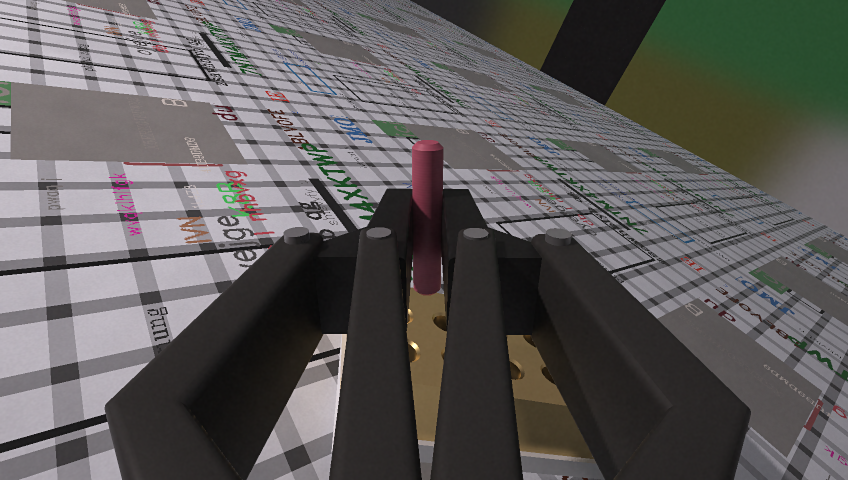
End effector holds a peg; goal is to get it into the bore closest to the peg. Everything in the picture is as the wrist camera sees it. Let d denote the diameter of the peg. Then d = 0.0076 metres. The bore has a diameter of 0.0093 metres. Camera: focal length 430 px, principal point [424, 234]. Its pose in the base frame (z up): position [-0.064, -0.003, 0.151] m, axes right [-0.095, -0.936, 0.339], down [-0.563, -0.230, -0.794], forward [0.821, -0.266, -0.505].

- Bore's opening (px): [403, 349]
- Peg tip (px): [427, 290]
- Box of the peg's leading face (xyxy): [417, 285, 436, 295]
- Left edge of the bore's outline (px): [388, 343]
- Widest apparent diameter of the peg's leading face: 18 px
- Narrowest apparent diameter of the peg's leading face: 10 px
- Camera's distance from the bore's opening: 13.4 cm
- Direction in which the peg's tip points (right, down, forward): [0.00, 0.91, 0.42]
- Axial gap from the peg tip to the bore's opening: 22.0 mm
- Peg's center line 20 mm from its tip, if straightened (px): [451, 228]
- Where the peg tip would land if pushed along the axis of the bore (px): [403, 350]
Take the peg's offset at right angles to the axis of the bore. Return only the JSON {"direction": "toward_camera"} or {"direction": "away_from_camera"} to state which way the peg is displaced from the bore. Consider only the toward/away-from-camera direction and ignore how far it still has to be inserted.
{"direction": "toward_camera"}
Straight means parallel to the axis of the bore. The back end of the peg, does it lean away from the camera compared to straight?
No
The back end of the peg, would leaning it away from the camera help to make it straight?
Yes
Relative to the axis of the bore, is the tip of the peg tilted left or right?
Right
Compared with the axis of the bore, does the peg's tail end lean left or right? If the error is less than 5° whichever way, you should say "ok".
Left
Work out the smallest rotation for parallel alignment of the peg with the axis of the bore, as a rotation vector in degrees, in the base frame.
[18, -2, -3]
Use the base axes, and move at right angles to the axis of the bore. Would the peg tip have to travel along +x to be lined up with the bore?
Yes
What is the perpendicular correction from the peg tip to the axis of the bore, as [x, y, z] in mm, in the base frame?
[0.8, -0.2, -0.1]
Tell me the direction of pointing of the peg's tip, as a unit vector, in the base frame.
[-0.17, -0.32, -0.93]
